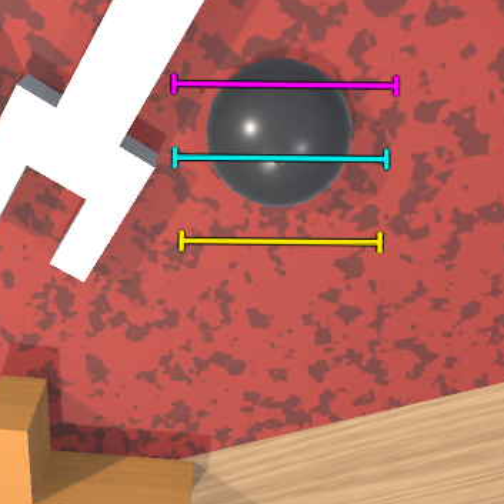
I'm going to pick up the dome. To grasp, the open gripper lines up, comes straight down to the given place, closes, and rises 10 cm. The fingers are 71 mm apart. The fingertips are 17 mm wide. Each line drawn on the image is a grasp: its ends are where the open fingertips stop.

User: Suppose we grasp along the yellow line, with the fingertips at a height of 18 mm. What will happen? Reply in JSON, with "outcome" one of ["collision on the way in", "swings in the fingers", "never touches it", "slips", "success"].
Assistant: {"outcome": "never touches it"}
